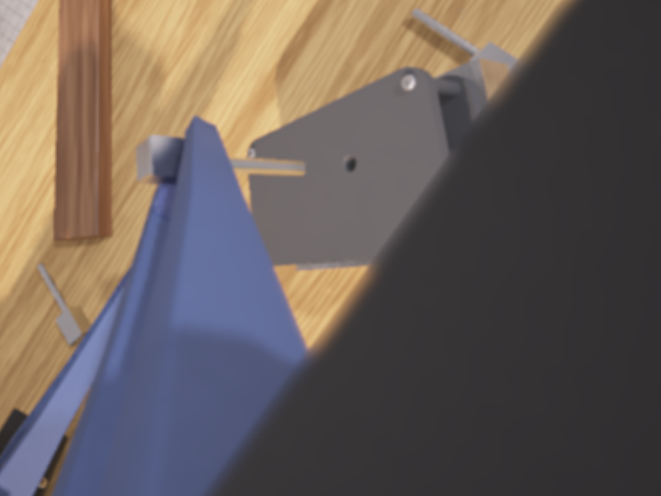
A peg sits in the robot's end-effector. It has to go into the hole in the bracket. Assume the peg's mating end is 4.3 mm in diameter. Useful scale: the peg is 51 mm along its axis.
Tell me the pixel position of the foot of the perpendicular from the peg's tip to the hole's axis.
(295, 160)
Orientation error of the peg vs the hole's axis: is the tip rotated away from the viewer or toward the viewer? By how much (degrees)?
1 degree toward
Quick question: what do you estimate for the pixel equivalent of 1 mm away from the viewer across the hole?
2.2
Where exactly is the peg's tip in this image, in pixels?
(302, 168)
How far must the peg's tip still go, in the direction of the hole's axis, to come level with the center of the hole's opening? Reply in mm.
22.4 mm
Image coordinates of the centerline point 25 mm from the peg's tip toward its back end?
(230, 164)
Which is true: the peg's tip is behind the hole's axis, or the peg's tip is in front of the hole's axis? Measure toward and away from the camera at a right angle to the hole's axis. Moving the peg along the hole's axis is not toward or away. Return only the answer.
in front
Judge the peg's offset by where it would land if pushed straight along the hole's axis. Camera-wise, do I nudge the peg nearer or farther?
farther
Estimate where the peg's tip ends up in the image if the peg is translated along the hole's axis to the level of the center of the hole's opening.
(357, 171)
